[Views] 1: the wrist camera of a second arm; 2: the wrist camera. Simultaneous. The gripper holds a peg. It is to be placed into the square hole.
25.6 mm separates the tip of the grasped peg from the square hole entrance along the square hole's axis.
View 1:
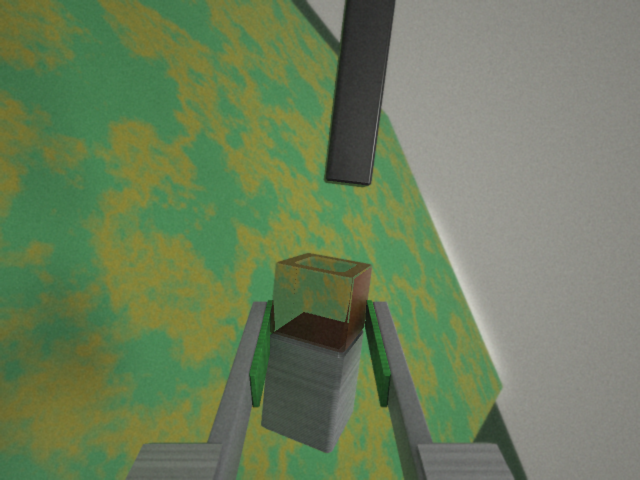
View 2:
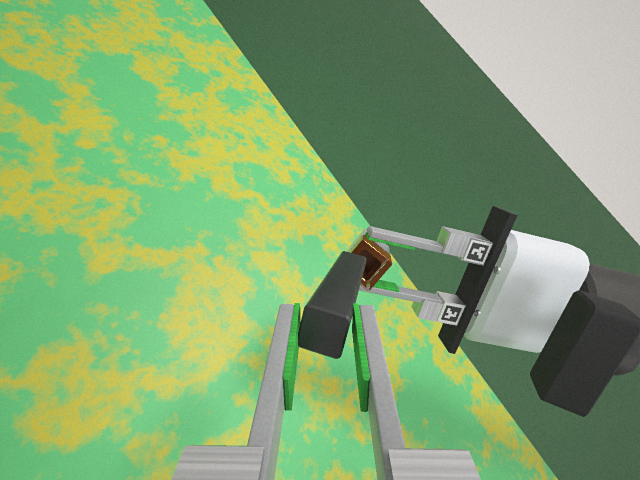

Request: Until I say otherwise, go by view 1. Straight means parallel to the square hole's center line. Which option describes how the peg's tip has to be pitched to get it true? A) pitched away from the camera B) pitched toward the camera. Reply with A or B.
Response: A
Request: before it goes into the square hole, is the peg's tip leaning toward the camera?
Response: yes
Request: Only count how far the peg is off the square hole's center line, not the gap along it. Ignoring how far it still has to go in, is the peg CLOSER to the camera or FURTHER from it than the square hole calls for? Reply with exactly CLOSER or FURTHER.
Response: FURTHER
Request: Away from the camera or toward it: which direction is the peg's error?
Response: Away from the camera.
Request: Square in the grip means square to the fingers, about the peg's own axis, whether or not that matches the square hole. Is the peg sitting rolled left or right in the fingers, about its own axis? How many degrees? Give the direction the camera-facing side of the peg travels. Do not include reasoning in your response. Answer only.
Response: left, 14°
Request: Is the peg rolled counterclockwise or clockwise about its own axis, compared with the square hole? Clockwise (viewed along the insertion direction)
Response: counterclockwise
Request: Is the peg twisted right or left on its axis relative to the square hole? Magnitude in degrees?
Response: right, 24°
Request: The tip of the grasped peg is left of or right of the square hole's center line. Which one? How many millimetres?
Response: right, 3.3 mm
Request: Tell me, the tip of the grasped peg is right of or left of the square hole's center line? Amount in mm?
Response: right, 3.3 mm
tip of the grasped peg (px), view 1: (346, 184)
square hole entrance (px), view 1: (326, 263)
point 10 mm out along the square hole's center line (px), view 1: (330, 232)
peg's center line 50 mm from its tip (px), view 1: (366, 25)
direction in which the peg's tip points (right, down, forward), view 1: [-0.12, 0.99, 0.11]
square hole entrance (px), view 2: (365, 265)
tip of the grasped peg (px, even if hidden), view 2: (351, 265)
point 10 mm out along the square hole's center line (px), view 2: (365, 269)
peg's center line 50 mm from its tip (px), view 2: (339, 292)
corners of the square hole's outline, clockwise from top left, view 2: (363, 249), (382, 264), (367, 281), (348, 267)
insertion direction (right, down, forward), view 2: [0.16, -0.17, 0.97]
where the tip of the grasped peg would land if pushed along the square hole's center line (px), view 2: (354, 256)
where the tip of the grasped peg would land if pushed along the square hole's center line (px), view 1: (337, 259)
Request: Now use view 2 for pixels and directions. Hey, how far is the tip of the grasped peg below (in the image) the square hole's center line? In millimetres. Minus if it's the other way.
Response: -6.0
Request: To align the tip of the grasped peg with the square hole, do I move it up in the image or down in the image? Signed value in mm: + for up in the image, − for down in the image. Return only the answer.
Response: -6.0
